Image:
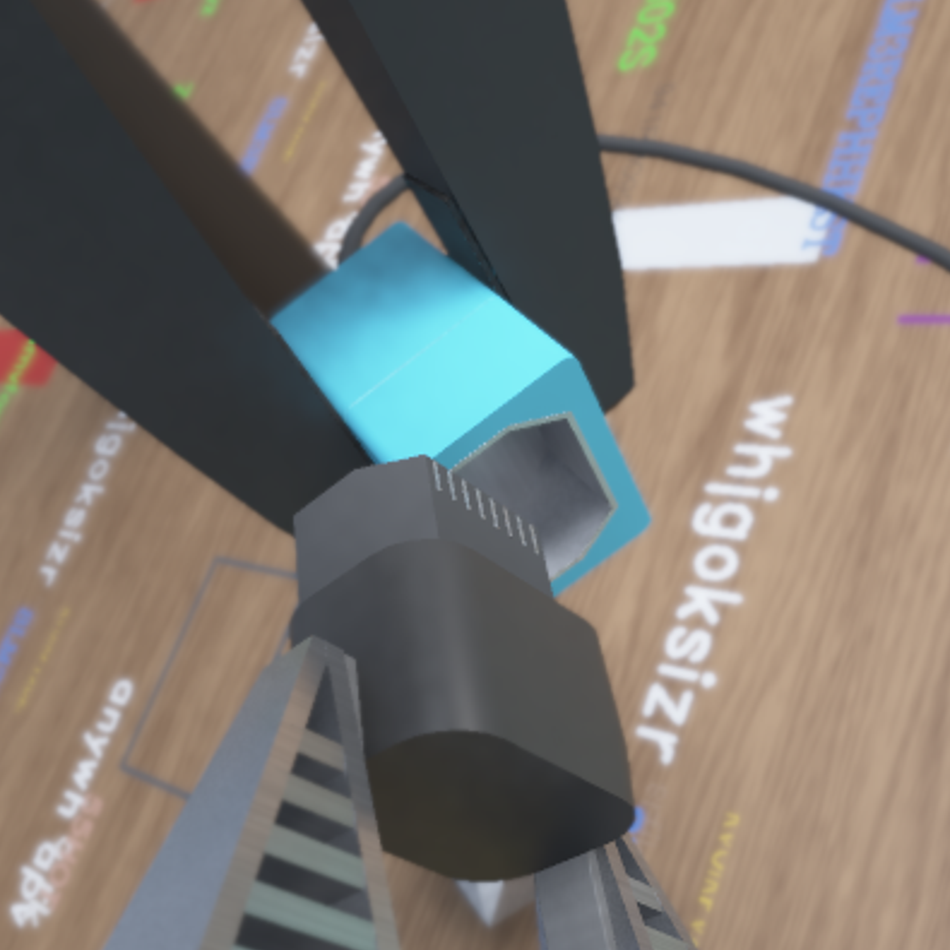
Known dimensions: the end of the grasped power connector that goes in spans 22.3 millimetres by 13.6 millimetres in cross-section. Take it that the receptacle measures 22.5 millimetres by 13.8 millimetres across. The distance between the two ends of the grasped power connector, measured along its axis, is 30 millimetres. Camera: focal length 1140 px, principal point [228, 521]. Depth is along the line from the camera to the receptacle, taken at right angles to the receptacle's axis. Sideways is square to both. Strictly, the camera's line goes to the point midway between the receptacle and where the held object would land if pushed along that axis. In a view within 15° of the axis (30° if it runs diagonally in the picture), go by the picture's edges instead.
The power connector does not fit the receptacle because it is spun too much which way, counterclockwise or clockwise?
counterclockwise
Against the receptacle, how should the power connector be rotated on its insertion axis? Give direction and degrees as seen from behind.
Clockwise 19°
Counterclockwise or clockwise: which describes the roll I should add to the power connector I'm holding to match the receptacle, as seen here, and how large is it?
Clockwise, 19°.
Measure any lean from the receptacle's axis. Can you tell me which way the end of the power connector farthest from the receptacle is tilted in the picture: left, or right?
Left
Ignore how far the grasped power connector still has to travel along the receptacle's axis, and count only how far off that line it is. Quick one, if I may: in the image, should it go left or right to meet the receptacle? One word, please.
right
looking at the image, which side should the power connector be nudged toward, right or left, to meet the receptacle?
right
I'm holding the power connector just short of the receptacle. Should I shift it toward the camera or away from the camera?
I should shift it away from the camera.
